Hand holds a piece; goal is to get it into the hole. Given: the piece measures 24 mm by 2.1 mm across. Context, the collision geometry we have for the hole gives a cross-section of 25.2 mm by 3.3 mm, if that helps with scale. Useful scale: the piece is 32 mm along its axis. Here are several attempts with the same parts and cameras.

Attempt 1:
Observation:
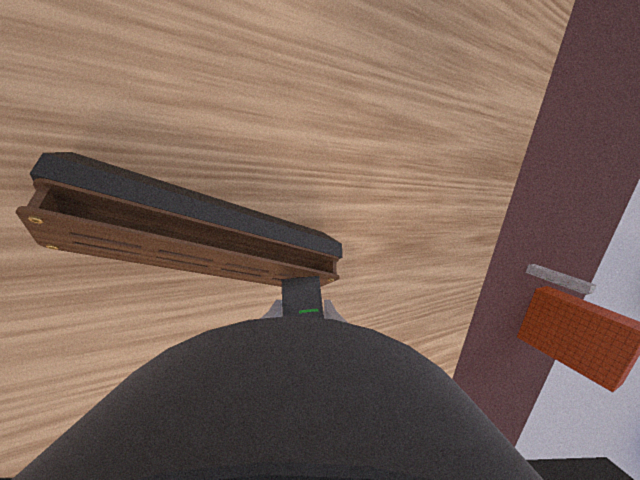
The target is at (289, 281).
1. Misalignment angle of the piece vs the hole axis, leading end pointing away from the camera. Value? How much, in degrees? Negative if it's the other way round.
3
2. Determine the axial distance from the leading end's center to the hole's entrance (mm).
1.3

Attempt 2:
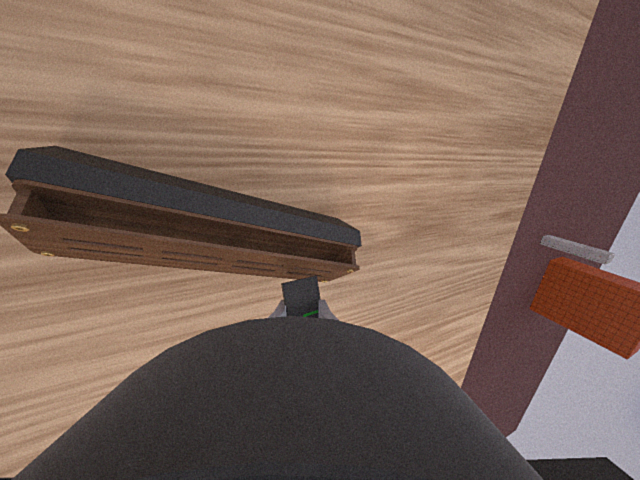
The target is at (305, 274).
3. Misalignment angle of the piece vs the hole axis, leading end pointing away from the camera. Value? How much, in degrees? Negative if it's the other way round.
-18
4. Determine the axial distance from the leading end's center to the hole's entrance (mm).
4.4

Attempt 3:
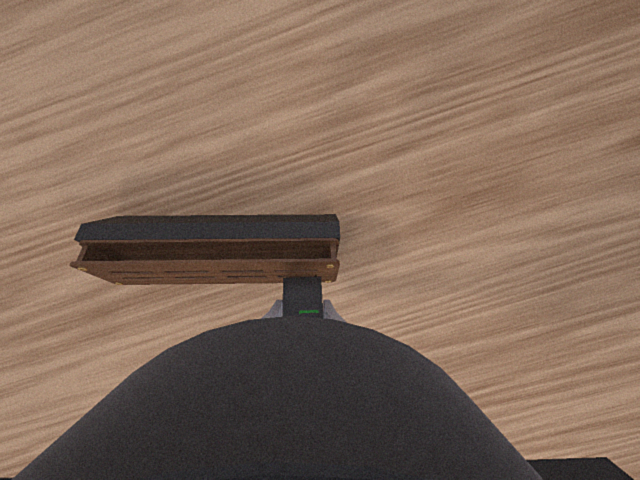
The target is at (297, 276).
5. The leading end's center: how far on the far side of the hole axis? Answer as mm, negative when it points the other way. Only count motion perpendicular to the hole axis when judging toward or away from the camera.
-2.2
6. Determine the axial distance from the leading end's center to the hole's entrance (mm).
1.4

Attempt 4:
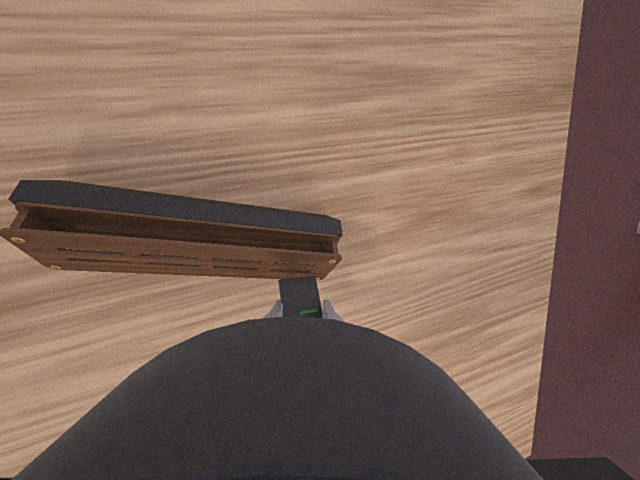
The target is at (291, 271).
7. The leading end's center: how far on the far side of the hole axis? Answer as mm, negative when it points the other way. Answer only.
0.9
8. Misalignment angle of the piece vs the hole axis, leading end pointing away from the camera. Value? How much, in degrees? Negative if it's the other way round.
-6
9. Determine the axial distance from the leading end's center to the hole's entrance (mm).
4.1

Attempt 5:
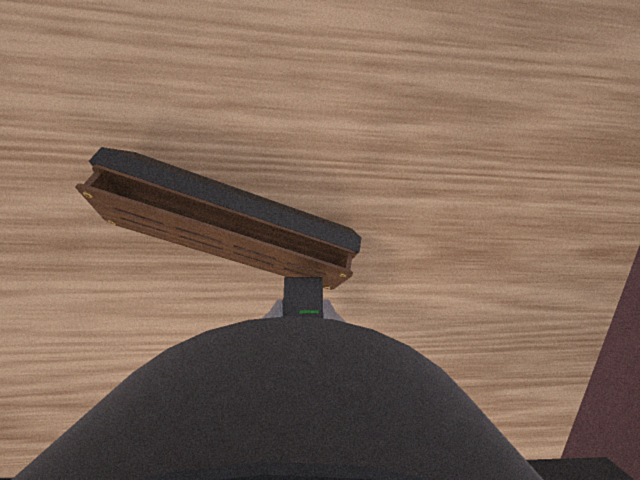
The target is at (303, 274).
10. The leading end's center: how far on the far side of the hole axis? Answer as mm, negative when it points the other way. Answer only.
-3.9
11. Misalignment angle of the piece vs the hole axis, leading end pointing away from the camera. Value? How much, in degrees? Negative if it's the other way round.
-1
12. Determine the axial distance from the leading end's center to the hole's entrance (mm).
3.4

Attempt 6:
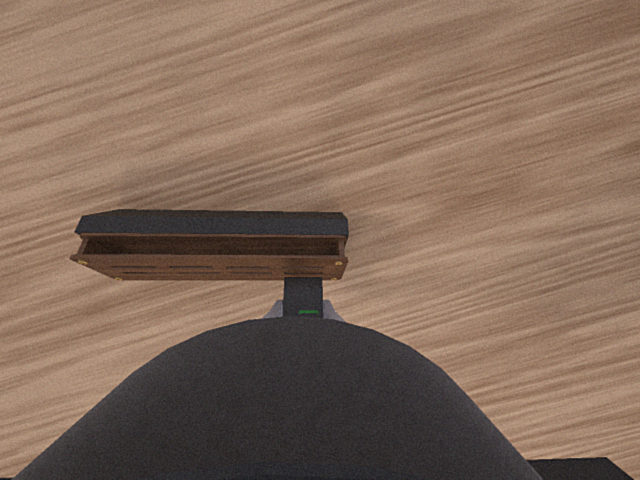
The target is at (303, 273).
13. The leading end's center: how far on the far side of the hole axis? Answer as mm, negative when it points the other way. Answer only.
0.0
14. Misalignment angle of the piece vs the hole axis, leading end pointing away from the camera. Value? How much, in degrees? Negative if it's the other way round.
0
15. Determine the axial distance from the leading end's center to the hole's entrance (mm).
2.6

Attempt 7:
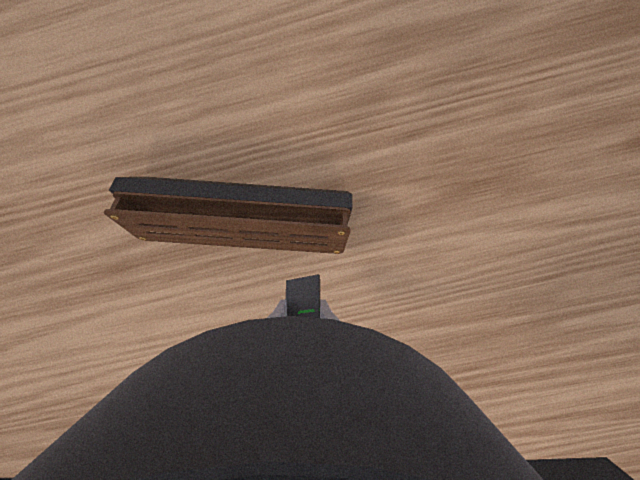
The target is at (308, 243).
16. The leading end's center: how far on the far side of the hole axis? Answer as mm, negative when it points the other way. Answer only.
-3.9
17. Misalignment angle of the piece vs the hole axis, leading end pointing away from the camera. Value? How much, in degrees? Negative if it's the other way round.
0
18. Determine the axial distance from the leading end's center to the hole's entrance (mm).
25.8

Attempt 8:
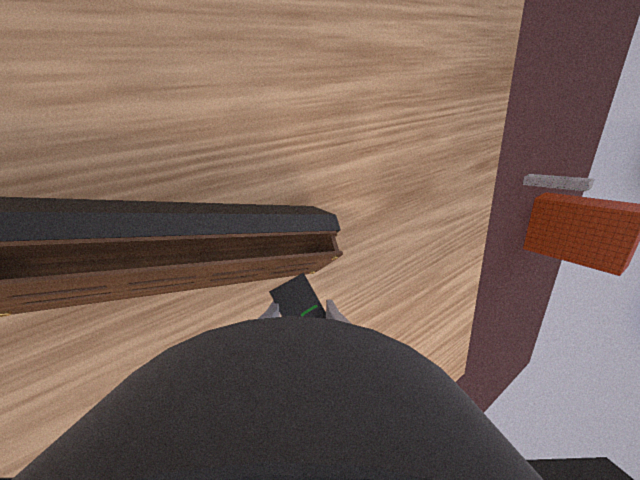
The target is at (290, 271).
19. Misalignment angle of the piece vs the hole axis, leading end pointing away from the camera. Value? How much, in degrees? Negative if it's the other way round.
-8
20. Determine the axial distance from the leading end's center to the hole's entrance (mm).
5.7
